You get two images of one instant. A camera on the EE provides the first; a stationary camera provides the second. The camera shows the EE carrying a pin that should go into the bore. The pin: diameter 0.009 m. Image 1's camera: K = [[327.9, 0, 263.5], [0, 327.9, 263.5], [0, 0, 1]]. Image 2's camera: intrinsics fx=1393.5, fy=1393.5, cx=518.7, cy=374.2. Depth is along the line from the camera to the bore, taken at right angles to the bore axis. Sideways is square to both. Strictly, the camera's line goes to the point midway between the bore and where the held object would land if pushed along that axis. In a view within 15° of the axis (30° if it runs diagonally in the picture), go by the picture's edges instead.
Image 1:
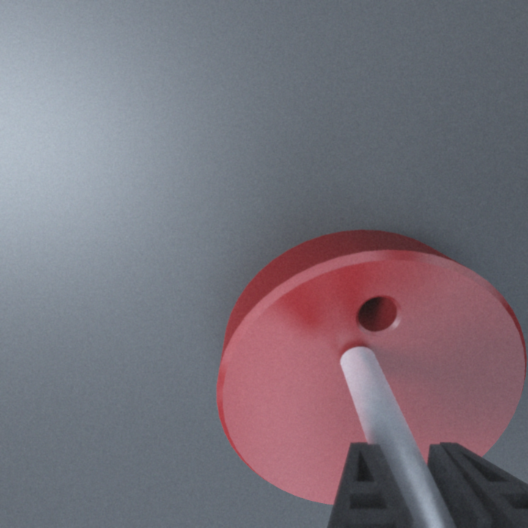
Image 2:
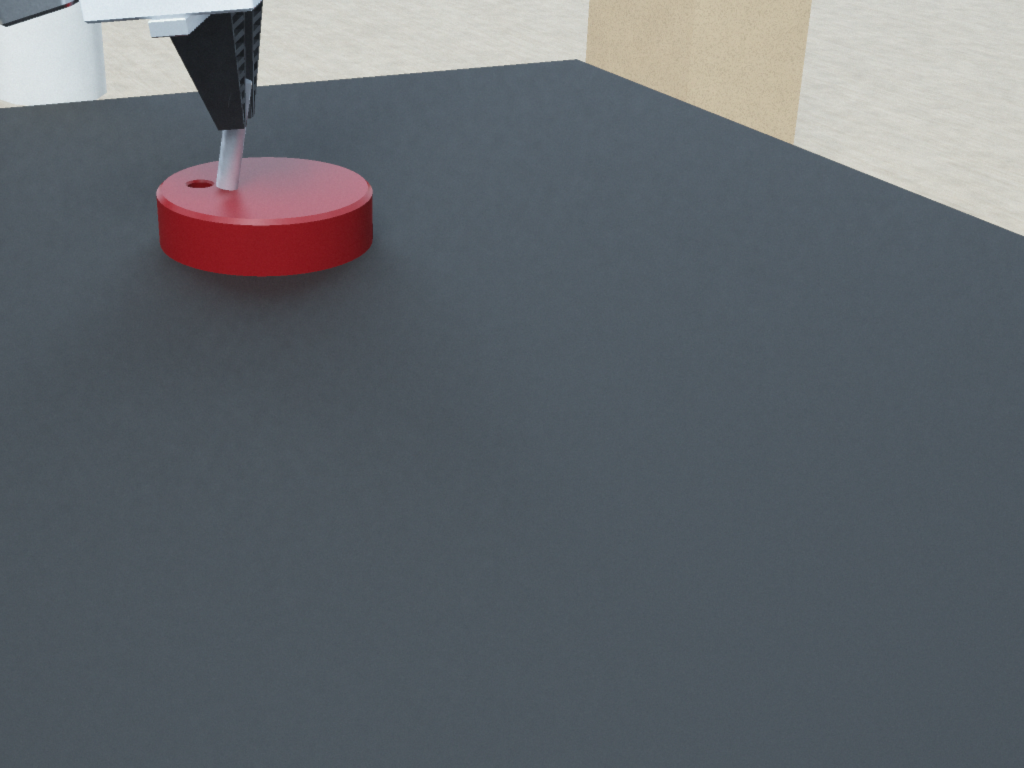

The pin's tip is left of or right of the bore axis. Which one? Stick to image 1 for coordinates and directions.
left
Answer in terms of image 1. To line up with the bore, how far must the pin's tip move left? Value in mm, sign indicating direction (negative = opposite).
-10.3
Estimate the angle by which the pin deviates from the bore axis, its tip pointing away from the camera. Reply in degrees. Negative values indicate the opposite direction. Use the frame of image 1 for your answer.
-9
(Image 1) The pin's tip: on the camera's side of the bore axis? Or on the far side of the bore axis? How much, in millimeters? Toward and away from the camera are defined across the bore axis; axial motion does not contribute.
far side, 8.1 mm
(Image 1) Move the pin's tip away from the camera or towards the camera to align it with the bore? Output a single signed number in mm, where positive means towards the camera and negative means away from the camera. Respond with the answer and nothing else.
8.1
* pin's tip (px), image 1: (357, 359)
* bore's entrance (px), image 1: (378, 316)
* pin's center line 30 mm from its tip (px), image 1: (406, 480)
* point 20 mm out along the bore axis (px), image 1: (414, 365)
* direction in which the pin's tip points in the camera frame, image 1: [-0.05, -0.48, 0.87]
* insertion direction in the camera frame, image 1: [-0.02, -0.33, 0.94]
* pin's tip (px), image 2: (226, 186)
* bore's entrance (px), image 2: (199, 183)
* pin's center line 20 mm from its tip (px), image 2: (233, 139)
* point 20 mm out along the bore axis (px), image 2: (197, 136)
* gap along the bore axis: 0.9 mm
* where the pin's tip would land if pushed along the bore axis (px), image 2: (227, 188)
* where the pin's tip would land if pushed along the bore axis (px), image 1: (356, 357)
